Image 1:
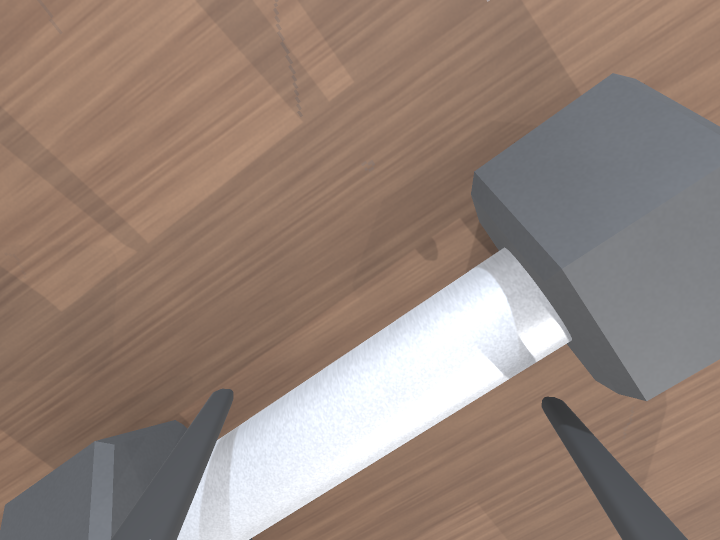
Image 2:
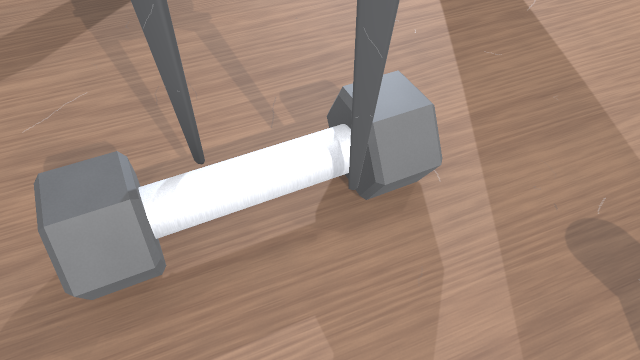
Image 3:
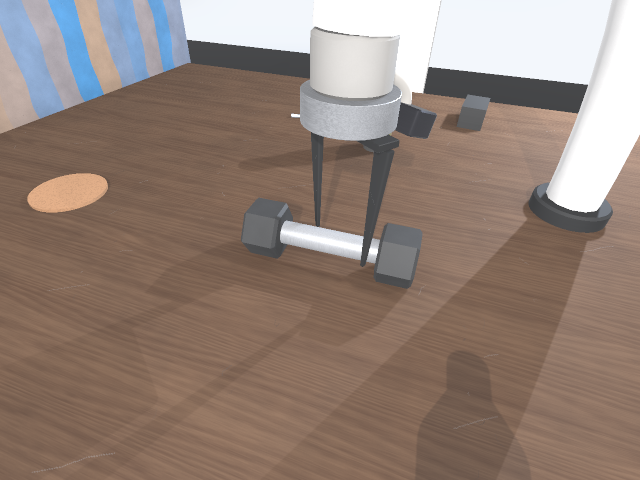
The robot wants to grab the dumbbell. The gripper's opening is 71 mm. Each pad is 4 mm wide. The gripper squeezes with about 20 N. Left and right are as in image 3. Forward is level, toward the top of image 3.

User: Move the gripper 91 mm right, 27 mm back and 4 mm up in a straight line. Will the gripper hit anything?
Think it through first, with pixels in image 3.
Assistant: Path of the gripper's tip: (338, 244) to (436, 261)
Height above the table: 26 mm to 30 mm
After 9 mm, a finger hits the dumbbell at (374, 266).
Answer: Yes.
